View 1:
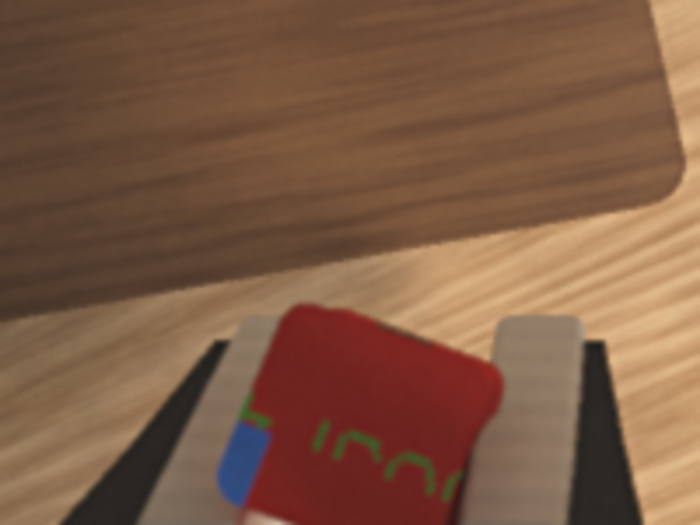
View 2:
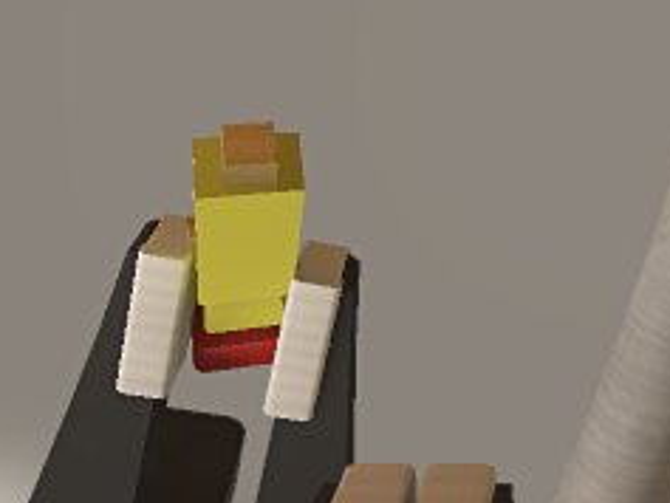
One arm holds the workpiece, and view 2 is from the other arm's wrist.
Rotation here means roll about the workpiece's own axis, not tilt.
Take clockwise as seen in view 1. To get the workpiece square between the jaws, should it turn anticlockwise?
Yes

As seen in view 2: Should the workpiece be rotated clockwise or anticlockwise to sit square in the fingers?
Clockwise

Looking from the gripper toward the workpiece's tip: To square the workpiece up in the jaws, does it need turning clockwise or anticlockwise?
Anticlockwise
